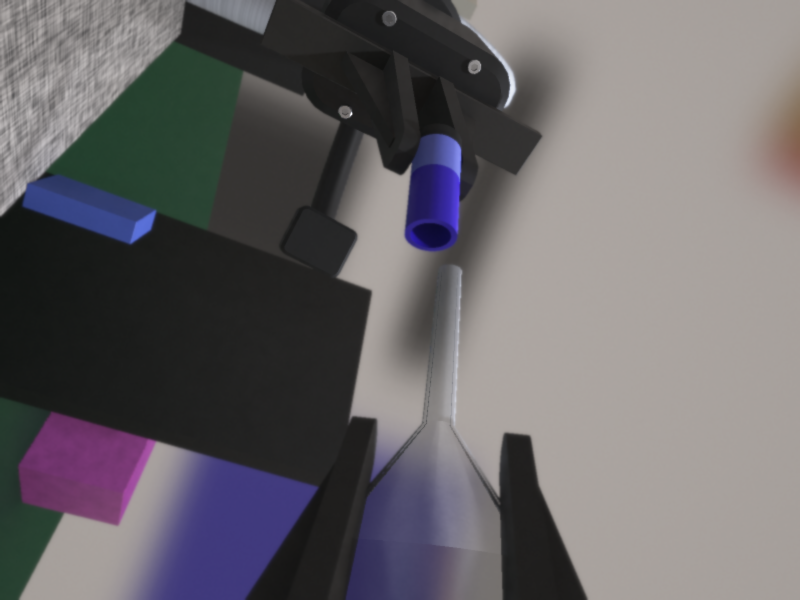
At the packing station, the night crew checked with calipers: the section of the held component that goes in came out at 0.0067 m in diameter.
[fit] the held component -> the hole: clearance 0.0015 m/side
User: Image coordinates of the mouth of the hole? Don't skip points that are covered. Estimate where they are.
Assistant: [430, 235]

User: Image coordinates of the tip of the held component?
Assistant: [449, 270]

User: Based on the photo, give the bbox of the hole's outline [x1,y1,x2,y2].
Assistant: [410, 222, 451, 247]

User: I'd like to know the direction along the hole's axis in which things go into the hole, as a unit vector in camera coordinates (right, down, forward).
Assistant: [0.09, -0.85, 0.51]

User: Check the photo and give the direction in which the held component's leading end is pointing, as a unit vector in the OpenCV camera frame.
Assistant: [0.10, -0.88, 0.46]

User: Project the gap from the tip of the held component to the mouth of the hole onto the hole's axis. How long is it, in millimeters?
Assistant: 6.5 mm

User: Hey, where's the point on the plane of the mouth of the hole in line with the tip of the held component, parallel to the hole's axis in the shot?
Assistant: [451, 248]

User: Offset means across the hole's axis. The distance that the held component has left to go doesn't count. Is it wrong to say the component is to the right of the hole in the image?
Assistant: No

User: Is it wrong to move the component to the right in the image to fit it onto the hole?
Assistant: Yes

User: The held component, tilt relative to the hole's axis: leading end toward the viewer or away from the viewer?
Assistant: toward

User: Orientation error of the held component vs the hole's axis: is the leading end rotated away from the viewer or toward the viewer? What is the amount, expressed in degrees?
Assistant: toward, 3°

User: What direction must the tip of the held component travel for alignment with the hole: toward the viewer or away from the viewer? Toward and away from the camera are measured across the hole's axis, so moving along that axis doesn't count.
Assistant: toward
